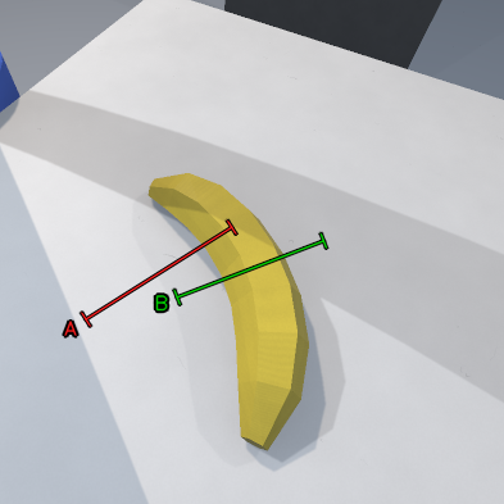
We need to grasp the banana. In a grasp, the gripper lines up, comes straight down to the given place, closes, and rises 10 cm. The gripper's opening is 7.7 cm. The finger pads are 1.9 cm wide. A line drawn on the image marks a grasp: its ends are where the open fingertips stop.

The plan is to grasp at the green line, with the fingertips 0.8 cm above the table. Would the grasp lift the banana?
Yes.
